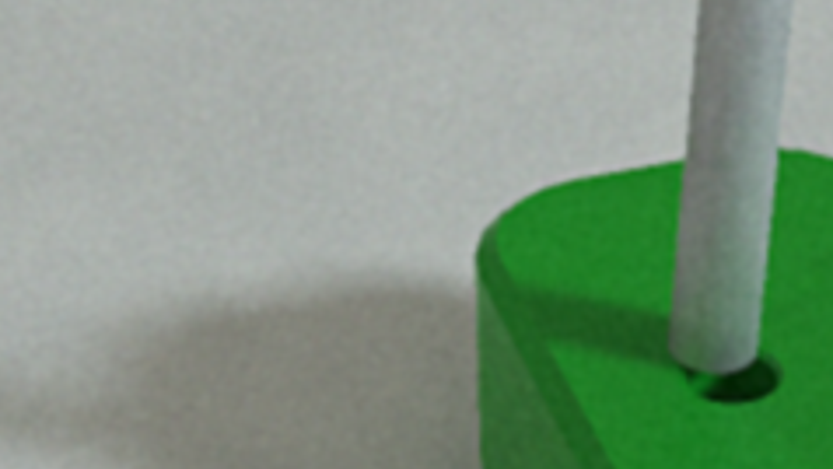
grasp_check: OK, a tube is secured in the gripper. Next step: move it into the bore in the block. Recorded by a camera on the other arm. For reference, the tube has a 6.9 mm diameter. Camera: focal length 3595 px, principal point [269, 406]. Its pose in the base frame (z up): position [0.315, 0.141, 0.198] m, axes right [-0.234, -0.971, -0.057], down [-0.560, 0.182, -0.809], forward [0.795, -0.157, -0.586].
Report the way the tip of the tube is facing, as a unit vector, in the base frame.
[0.02, 0.06, -1.00]
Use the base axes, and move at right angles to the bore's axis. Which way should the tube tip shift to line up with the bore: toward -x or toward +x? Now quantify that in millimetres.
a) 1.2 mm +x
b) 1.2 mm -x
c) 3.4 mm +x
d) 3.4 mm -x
d
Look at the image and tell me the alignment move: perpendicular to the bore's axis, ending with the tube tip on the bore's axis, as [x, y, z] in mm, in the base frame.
[-3.4, -0.4, 0.0]
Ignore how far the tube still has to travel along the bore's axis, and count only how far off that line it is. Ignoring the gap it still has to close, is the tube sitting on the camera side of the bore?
No
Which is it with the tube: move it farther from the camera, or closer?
Move it closer to the camera, 3.0 mm.
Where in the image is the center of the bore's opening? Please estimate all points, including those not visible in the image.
[731, 373]
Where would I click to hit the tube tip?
[712, 347]
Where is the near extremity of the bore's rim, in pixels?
[730, 400]
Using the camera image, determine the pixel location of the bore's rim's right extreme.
[777, 374]
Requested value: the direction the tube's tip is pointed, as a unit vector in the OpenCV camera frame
[-0.01, 0.81, 0.59]
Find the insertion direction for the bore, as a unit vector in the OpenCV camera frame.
[0.06, 0.81, 0.59]
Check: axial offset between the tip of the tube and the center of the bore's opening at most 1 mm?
yes
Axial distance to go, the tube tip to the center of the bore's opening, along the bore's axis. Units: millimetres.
0.4 mm
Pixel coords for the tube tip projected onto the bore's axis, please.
[731, 369]
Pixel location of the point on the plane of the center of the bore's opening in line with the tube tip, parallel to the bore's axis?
[712, 350]
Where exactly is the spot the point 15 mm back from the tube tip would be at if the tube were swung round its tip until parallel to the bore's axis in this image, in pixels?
[715, 186]
